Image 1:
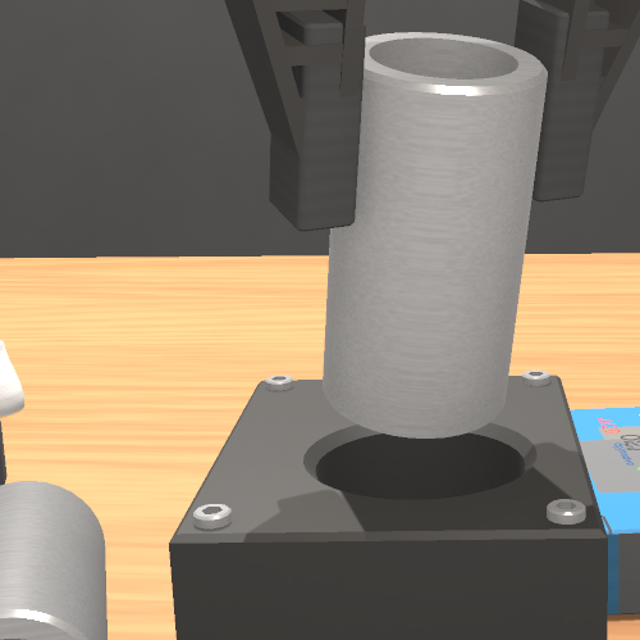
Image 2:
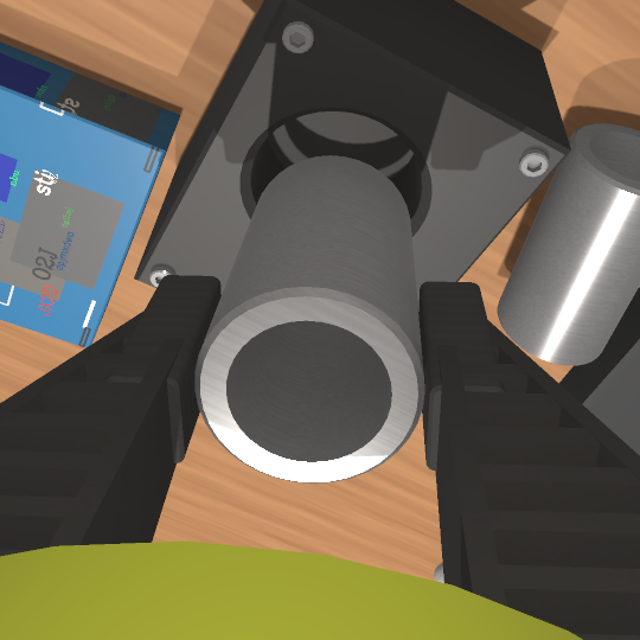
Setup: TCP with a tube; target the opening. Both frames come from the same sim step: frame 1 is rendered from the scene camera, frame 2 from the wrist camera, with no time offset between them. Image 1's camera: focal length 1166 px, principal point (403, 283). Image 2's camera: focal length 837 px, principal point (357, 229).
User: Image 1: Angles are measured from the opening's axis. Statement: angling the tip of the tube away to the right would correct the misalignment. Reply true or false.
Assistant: true

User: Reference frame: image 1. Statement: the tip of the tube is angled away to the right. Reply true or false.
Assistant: false

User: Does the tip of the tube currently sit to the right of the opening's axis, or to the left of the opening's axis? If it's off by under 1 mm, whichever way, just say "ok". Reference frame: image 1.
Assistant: ok

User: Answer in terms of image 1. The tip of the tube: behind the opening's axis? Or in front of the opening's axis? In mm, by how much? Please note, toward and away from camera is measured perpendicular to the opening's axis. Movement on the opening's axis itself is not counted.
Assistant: behind, 1.2 mm

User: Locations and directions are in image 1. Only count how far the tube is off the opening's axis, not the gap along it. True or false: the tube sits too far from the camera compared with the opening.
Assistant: True

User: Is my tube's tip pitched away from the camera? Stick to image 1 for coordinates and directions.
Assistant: Yes.

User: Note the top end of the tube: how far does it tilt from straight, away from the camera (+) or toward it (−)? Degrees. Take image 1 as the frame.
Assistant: -14°
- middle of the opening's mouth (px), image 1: (419, 453)
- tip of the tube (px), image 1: (414, 387)
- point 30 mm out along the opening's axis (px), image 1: (414, 284)
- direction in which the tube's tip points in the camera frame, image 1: [-0.07, 0.90, 0.44]
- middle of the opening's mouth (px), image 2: (335, 192)
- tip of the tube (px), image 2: (332, 231)
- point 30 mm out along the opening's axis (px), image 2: (325, 287)
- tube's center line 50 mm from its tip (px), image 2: (313, 364)
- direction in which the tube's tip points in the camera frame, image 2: [0.03, -0.38, 0.92]
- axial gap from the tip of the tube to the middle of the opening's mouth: 11.7 mm
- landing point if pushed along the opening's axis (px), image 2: (335, 197)
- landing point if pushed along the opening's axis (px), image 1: (416, 451)
